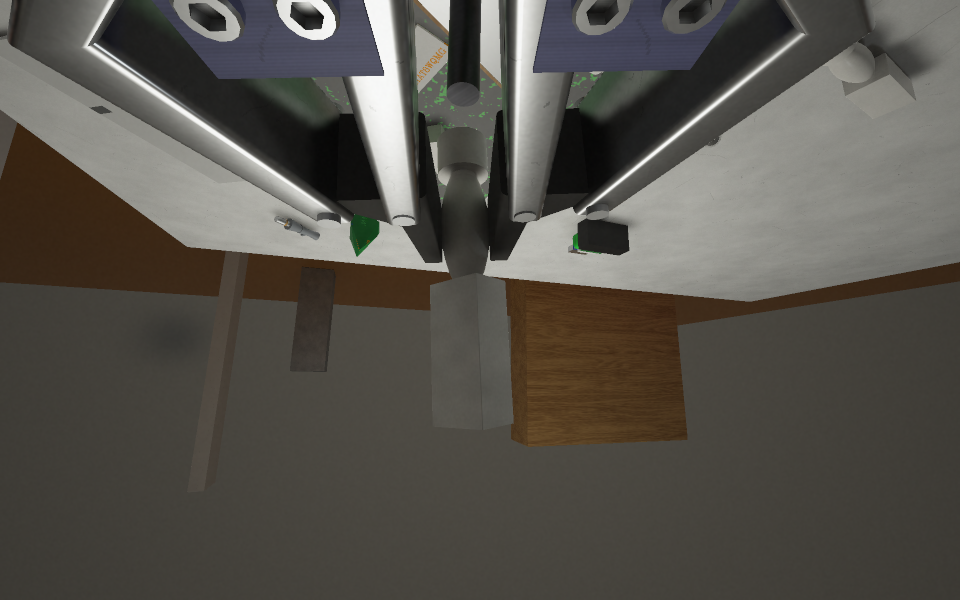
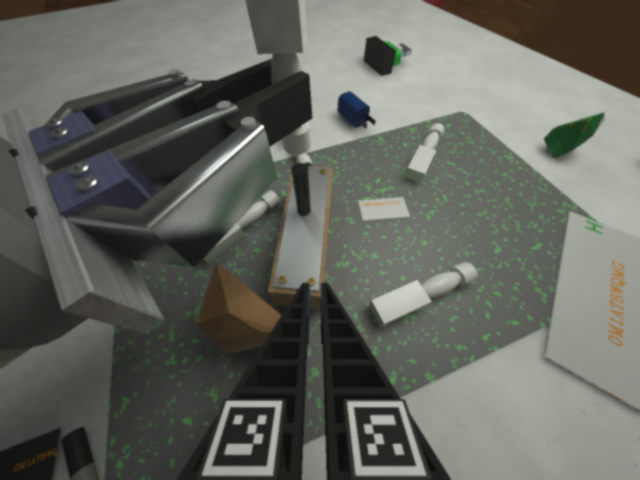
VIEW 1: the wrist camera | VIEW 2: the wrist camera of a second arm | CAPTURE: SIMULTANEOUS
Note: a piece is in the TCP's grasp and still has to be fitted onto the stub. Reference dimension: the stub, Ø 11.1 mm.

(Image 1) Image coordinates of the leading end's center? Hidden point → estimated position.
(461, 142)

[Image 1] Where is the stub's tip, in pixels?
(463, 94)

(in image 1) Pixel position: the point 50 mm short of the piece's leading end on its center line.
(467, 291)

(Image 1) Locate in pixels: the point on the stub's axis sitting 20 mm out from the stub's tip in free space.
(461, 148)

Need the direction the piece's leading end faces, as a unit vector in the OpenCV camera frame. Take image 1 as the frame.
[-0.05, -0.98, 0.20]

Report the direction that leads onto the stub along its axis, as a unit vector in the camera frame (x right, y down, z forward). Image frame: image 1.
[0.01, -0.98, 0.20]

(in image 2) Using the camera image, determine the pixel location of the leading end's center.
(297, 146)

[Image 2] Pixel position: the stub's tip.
(299, 169)

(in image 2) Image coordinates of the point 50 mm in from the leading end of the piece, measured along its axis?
(281, 38)

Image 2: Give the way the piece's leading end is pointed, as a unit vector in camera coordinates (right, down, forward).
[0.06, 0.55, 0.84]

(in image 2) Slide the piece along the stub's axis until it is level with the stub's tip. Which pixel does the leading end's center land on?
(299, 169)

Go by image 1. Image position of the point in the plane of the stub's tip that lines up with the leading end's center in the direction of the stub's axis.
(463, 95)
